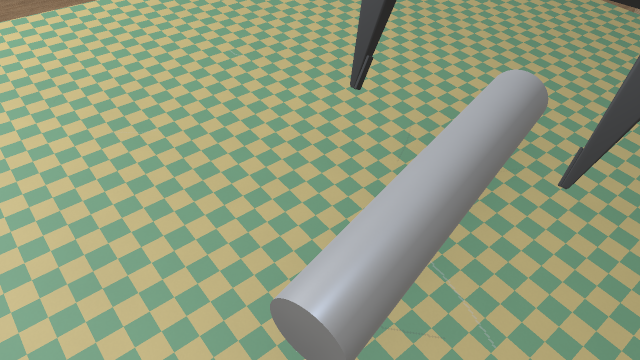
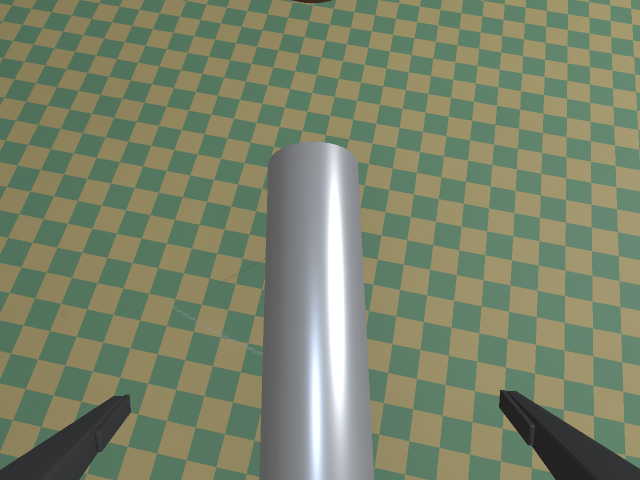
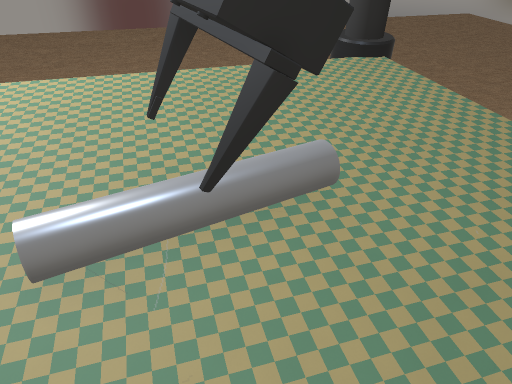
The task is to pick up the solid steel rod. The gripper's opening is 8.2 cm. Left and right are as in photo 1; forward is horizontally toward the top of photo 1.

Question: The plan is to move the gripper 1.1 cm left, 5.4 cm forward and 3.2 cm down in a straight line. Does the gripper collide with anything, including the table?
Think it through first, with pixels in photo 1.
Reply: Path of the gripper's tip: (447, 132) to (389, 112)
Height above the table: 5.4 cm to 2.2 cm
After 4.8 cm, a finger hits the solid steel rod at (483, 155).
Answer: Yes
